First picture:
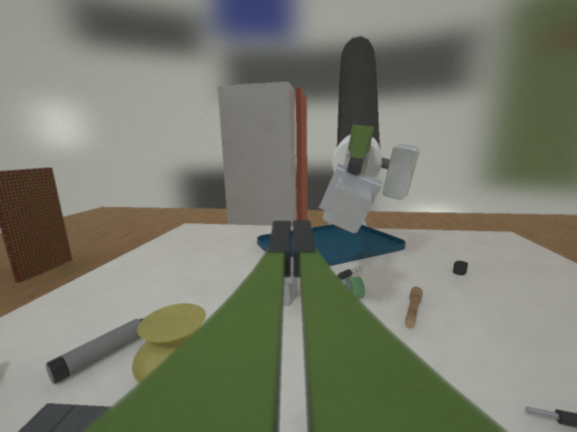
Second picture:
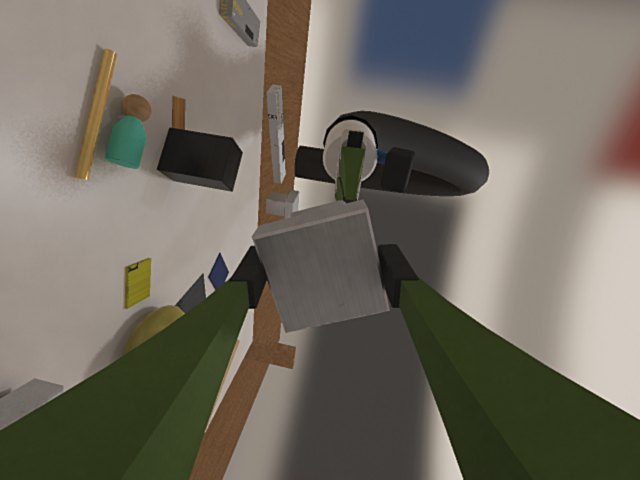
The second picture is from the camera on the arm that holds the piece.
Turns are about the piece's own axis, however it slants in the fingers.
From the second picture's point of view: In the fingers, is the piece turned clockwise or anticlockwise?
anticlockwise
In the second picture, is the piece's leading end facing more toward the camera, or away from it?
away
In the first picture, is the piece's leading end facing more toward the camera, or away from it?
toward
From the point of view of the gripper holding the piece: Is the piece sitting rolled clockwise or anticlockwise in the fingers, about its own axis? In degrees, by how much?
13.9 deg anticlockwise
